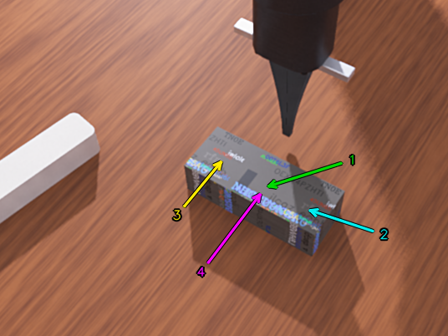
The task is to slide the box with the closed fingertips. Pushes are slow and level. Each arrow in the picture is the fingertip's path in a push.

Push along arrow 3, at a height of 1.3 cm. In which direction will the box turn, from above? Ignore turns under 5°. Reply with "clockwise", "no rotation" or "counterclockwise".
clockwise
